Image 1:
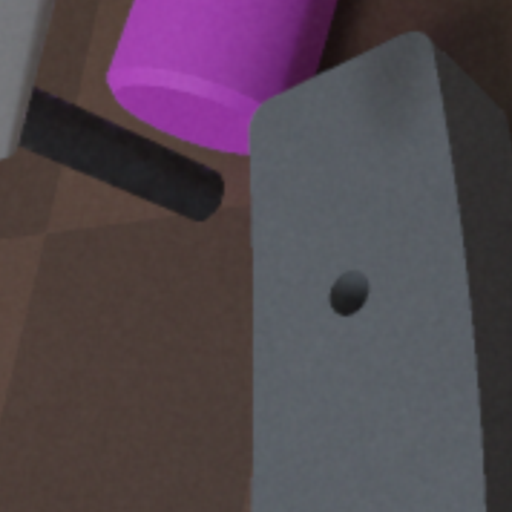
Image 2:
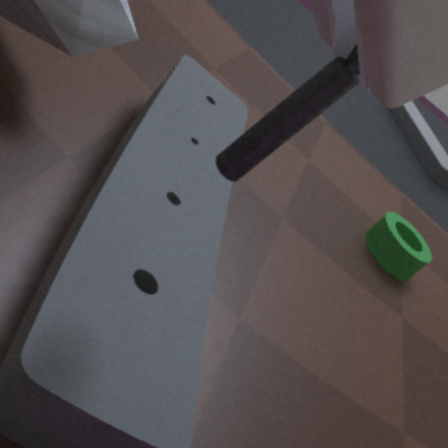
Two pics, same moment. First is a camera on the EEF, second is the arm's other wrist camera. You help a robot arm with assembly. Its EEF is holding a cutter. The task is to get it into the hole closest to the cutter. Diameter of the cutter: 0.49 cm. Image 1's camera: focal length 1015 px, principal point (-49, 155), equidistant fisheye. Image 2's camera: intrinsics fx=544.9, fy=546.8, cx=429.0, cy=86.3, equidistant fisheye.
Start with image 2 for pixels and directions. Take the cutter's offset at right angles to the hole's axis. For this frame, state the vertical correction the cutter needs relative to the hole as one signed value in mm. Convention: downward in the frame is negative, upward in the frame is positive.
-2.8 mm

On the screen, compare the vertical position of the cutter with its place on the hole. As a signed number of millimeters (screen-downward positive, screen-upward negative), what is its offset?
-2.8 mm

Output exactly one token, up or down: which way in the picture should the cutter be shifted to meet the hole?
down

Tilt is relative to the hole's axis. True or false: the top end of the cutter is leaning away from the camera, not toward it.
True

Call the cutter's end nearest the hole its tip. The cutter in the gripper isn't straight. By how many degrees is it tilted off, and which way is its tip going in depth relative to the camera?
2°, tip toward the camera

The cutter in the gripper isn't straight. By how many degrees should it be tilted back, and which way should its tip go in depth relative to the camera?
2°, tip away from the camera

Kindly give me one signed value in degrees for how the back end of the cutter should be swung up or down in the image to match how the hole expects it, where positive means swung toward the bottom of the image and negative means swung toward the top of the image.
-6°

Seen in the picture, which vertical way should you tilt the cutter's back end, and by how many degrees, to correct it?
Up, 6°

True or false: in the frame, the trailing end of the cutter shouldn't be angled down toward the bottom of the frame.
True
